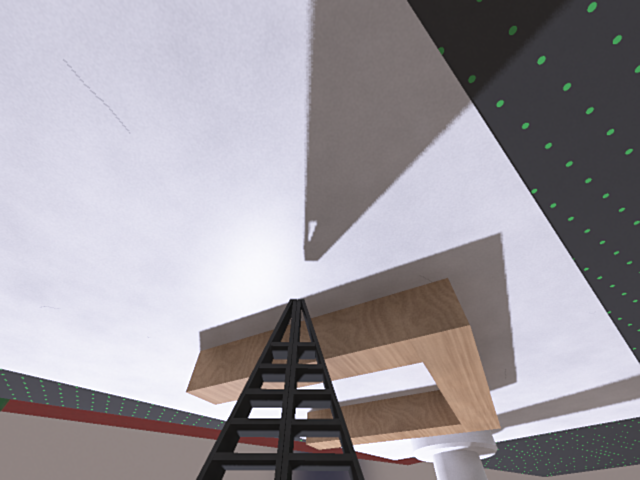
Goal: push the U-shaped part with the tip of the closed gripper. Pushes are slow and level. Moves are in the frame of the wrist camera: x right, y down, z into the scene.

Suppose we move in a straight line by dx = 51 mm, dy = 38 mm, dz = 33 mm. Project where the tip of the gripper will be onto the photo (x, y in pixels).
[391, 357]

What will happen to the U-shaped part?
It slides, and turns clockwise by about 10° (seen from above).
